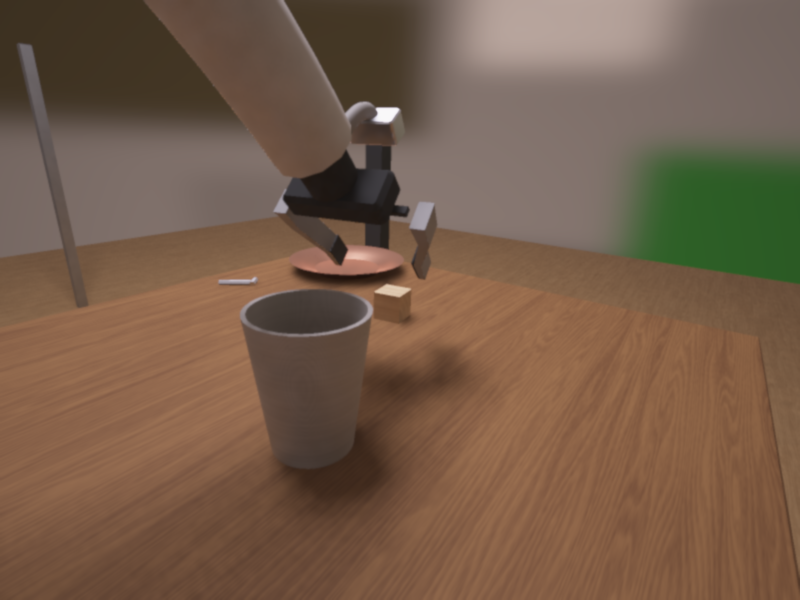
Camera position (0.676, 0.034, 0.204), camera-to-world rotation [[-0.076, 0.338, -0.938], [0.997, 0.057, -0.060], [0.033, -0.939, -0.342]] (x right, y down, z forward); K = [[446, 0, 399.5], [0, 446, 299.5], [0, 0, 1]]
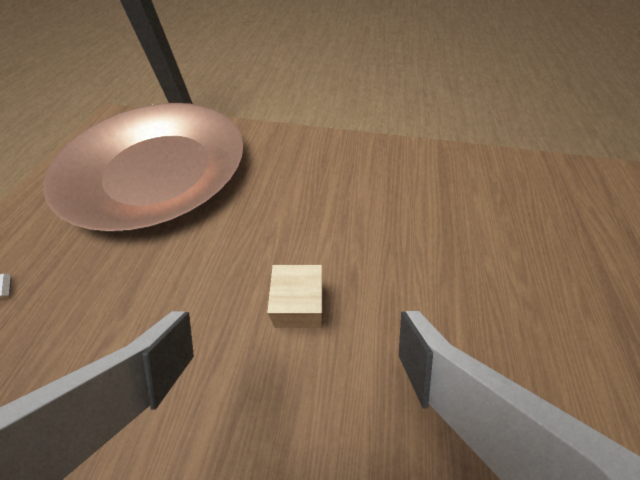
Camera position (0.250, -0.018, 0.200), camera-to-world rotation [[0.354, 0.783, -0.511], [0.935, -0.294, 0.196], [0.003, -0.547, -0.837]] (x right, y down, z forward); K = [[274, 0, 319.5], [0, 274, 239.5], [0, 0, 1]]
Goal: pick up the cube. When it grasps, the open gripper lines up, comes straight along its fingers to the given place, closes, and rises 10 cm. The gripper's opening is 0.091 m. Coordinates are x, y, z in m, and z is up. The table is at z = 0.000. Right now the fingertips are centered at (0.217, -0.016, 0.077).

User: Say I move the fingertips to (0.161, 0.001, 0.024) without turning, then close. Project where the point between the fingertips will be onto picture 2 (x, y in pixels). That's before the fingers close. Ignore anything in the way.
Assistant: (299, 270)

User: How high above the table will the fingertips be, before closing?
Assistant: 0.024 m

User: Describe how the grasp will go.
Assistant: It's held firmly, and lifts cleanly.
